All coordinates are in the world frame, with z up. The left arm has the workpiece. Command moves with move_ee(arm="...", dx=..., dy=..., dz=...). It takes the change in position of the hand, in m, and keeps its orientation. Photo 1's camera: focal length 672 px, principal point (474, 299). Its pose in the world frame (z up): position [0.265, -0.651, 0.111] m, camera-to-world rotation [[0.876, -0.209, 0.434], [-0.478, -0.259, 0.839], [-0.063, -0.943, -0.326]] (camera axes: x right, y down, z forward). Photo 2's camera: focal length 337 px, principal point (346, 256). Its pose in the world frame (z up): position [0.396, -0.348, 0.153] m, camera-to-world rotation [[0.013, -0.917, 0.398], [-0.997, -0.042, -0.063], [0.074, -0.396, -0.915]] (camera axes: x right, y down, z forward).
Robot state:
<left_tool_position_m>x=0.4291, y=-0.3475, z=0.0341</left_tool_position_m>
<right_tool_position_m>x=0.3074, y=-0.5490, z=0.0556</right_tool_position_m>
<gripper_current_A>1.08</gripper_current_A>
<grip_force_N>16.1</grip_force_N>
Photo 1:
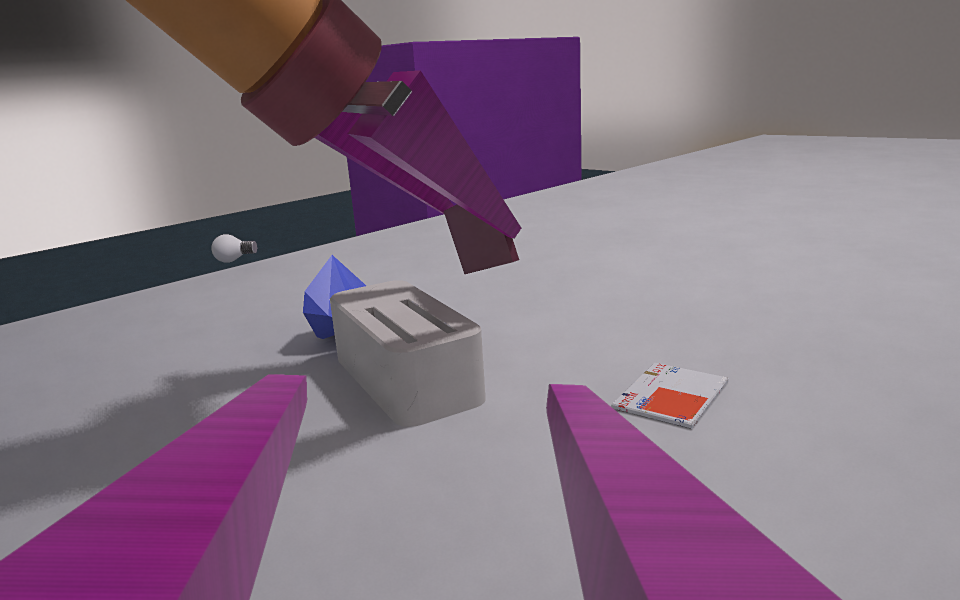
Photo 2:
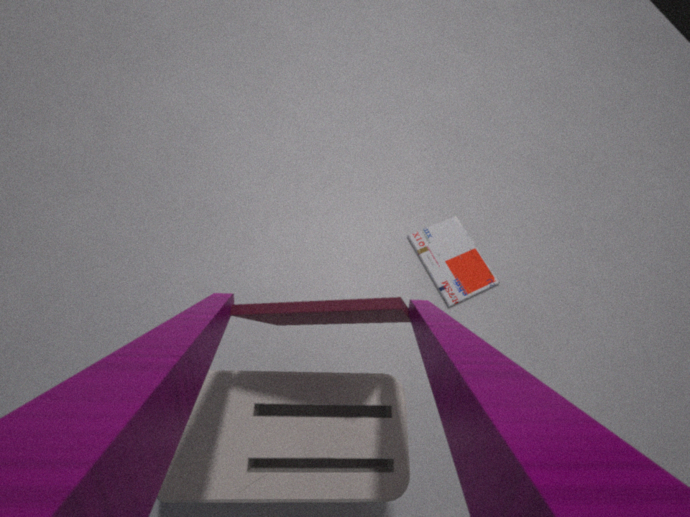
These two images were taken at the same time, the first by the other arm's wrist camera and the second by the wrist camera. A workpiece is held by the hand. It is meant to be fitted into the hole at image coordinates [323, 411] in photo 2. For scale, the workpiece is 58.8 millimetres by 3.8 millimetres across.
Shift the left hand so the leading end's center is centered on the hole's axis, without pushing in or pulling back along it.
move_ee(arm="left", dx=-0.0359, dy=0.0060, dz=0.0000)
